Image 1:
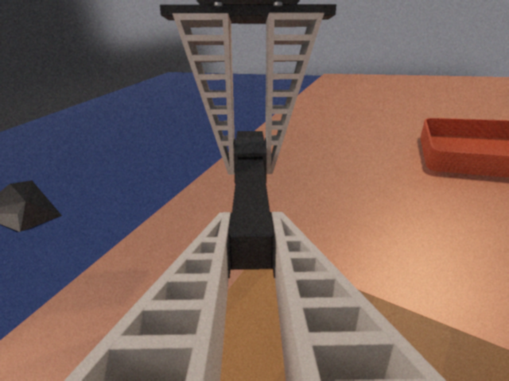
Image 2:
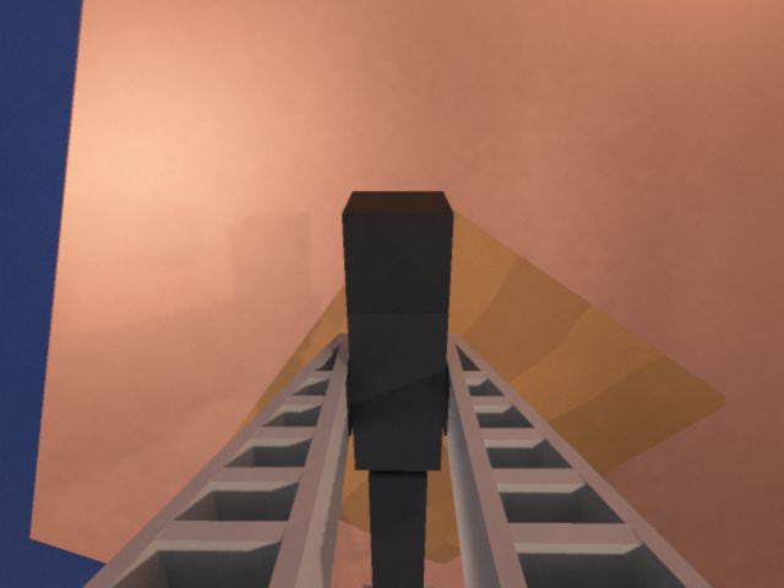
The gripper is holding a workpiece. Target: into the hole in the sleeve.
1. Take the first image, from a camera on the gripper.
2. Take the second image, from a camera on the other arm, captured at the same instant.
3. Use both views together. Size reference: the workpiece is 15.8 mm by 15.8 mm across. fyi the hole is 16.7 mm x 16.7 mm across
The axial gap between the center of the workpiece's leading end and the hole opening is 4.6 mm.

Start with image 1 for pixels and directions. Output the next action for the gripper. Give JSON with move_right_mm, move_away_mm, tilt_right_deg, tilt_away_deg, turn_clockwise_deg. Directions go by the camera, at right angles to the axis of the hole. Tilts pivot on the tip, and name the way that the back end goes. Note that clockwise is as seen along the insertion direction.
{"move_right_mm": 0.0, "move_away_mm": -0.3, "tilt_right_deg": 0, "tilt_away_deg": 0, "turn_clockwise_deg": 0}
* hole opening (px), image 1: (250, 168)
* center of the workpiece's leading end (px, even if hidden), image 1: (250, 171)
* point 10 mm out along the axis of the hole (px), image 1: (250, 173)
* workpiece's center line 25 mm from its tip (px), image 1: (250, 186)
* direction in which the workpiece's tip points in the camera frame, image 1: [-0.02, -0.40, 0.92]
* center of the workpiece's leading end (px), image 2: (397, 453)
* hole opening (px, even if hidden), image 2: (397, 441)
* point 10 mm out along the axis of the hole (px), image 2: (397, 468)
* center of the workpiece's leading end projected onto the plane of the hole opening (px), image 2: (397, 440)
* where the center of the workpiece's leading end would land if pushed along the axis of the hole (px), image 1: (250, 169)
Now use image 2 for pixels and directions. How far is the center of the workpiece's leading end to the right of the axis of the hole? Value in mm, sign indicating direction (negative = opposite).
0.0
